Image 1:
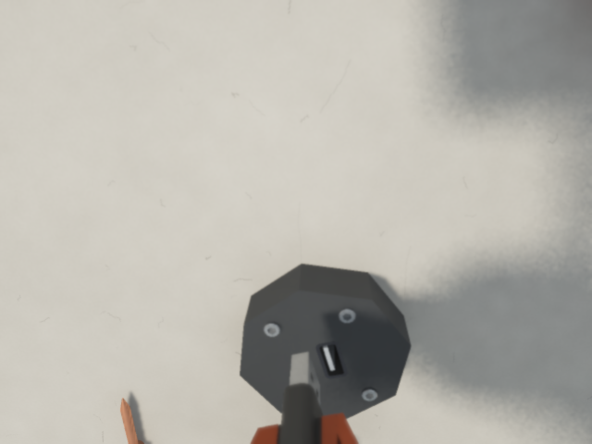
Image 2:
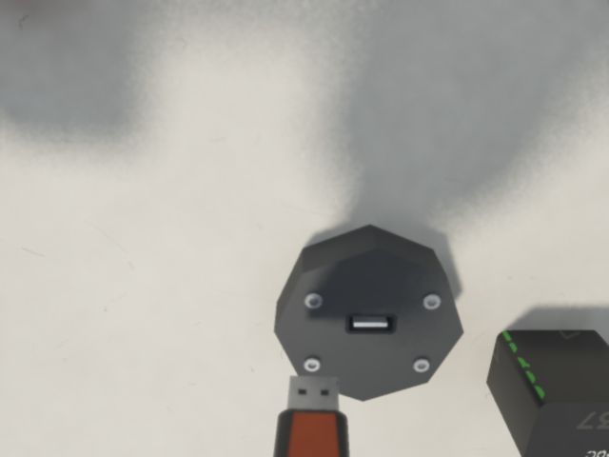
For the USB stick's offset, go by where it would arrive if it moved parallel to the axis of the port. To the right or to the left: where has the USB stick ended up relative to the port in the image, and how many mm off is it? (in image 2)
To the left, 17.0 mm

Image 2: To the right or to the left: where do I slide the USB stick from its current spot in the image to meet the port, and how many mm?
To the right, 17.0 mm

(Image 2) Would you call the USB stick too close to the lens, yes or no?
No

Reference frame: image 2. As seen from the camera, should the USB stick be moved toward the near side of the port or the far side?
near

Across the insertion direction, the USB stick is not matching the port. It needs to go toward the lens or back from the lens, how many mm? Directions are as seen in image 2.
Toward the lens, 0.7 mm.
